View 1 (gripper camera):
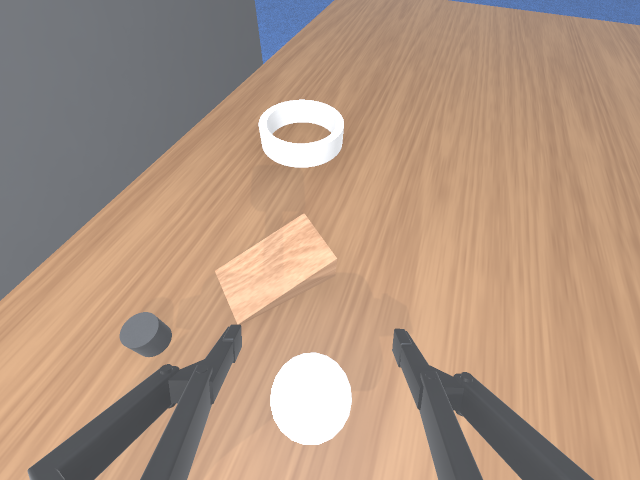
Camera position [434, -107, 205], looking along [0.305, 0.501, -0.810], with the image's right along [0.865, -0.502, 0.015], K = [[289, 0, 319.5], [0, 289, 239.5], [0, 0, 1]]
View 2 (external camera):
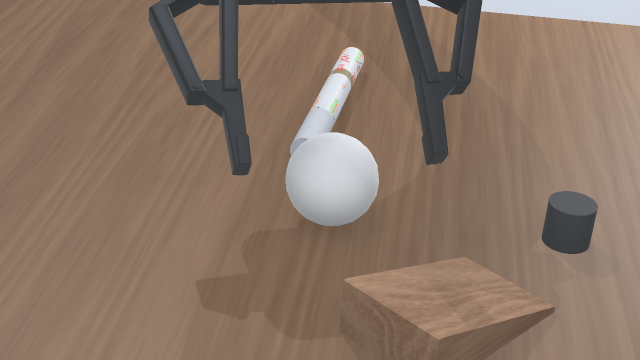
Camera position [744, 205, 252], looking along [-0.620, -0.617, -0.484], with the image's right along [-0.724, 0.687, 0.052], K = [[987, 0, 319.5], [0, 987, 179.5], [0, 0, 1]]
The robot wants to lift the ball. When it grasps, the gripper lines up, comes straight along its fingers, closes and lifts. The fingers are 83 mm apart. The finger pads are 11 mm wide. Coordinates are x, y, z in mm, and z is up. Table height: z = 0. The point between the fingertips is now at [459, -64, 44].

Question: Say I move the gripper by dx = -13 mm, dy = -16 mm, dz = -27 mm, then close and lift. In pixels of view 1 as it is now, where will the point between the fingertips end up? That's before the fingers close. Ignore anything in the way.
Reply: [311, 388]

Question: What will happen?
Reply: It's held firmly, and lifts cleanly.

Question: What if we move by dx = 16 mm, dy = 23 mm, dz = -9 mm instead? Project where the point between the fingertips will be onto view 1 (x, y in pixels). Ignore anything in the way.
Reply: [321, 297]

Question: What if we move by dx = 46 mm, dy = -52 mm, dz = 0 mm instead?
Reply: [447, 380]
